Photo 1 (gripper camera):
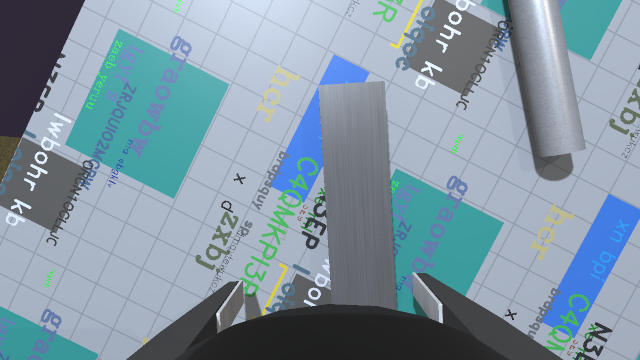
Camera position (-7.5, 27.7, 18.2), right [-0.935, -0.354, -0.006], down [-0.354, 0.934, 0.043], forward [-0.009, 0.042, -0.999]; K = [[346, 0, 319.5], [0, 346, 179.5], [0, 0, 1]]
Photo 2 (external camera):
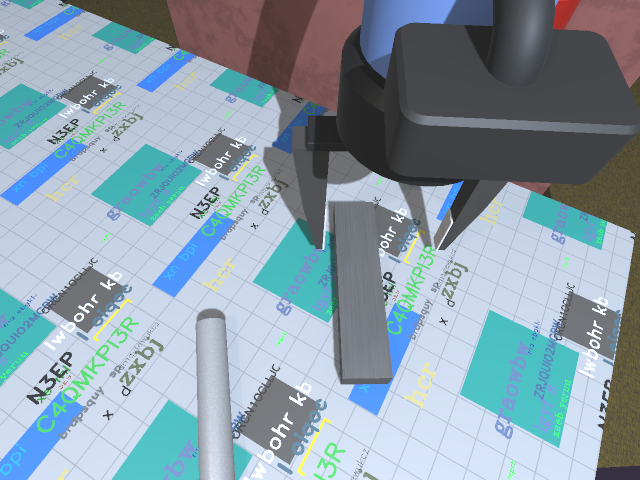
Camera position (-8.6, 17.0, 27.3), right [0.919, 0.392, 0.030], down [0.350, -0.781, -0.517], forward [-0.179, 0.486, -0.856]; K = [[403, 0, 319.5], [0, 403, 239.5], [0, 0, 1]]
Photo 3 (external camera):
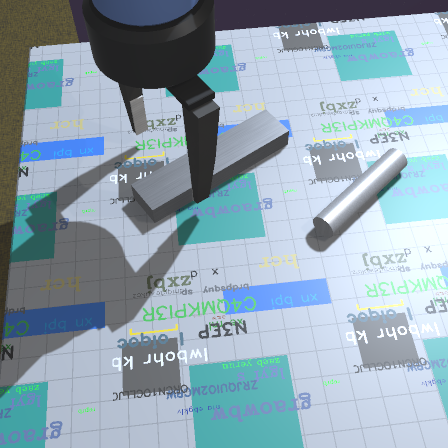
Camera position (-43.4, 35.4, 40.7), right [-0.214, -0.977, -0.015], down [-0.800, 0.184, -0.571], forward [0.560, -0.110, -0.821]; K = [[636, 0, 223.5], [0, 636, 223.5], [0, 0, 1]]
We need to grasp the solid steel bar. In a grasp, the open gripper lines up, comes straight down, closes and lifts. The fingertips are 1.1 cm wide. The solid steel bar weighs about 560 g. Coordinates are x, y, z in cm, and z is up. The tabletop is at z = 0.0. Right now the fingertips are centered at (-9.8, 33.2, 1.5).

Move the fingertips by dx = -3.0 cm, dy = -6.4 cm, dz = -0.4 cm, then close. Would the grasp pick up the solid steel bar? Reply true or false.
false
